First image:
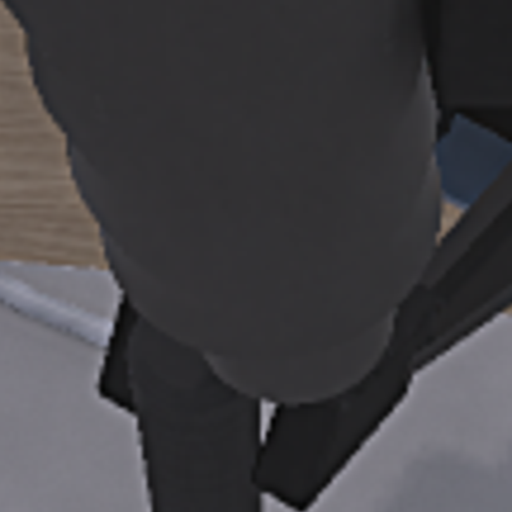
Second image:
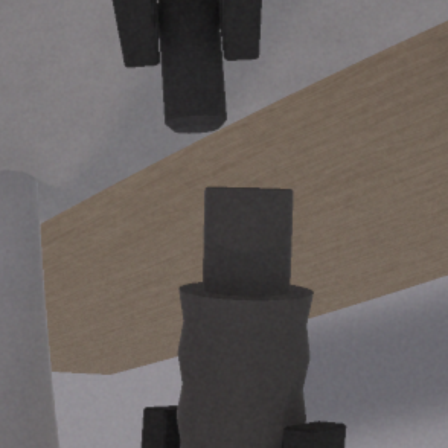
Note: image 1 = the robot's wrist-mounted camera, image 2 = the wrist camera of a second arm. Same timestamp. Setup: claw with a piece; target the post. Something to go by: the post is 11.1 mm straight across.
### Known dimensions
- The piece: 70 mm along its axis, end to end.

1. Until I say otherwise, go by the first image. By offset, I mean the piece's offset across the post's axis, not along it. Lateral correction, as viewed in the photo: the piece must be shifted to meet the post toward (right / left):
Left
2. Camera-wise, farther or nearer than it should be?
Nearer
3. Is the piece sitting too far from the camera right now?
No
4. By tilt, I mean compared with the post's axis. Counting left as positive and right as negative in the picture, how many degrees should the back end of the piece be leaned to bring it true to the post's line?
-6°
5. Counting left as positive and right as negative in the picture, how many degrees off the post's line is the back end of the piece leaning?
6°
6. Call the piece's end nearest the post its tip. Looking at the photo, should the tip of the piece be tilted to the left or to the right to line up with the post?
To the left.
